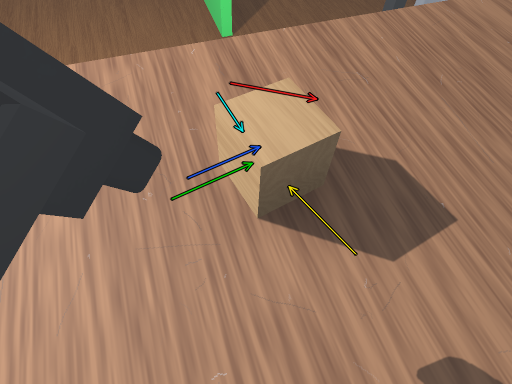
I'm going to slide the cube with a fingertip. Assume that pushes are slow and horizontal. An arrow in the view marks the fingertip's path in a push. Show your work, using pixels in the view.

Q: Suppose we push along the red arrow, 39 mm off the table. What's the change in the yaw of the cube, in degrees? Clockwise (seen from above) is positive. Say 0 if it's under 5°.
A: Center of mass: (273, 148)
Path: (230, 83) to (316, 99)
Looking along the push, its line passes 30 mm left of the center of mass.
Pushing on the left turns it clockwise.
Answer: 38
